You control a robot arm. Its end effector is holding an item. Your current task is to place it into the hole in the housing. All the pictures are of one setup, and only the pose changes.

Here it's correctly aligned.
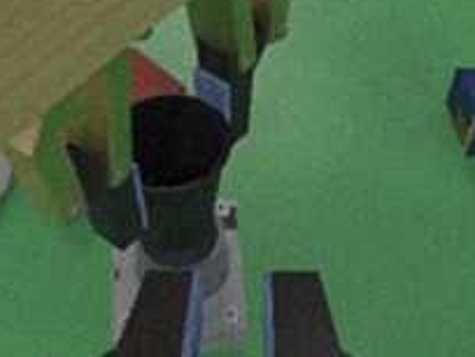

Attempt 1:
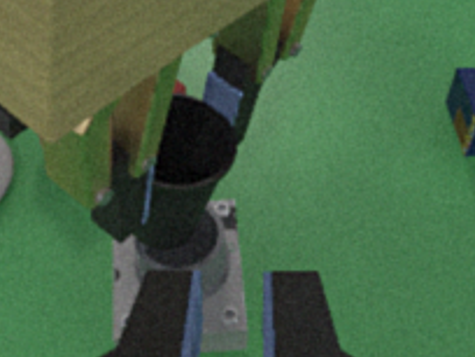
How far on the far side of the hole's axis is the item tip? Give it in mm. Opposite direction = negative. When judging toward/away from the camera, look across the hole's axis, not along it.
3
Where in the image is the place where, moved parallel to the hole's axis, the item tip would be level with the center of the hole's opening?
(163, 228)
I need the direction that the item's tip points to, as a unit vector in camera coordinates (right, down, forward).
[-0.19, 0.51, 0.84]

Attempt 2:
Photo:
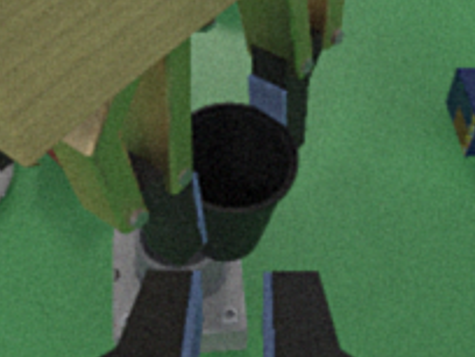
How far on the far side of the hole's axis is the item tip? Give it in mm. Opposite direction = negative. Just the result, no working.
-7
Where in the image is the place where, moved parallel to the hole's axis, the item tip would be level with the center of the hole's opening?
(225, 248)
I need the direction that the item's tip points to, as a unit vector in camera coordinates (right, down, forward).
[-0.07, 0.44, 0.90]

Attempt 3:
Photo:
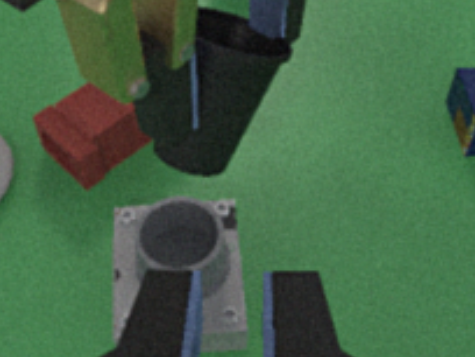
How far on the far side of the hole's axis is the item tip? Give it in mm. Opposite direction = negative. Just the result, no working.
6
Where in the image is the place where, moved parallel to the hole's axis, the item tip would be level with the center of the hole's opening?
(195, 217)
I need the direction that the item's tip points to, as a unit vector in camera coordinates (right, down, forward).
[-0.31, 0.77, 0.56]

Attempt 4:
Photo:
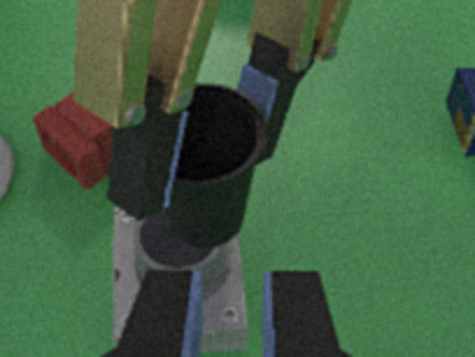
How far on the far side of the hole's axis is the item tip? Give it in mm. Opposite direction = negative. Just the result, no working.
-5
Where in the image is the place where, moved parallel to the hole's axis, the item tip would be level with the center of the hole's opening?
(208, 243)
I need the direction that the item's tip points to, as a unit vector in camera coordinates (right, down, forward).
[0.01, 0.50, 0.87]

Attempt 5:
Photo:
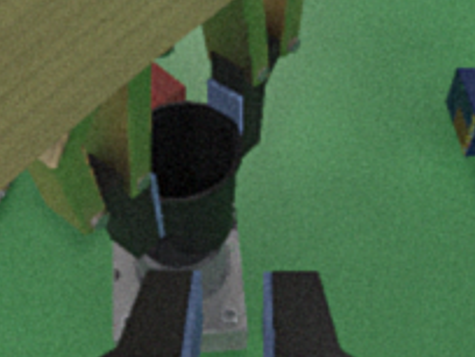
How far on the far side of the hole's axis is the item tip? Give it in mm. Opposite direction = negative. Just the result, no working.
1
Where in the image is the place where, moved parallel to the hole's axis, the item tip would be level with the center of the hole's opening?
(198, 229)
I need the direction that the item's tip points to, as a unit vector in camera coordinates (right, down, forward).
[0.07, 0.47, 0.88]
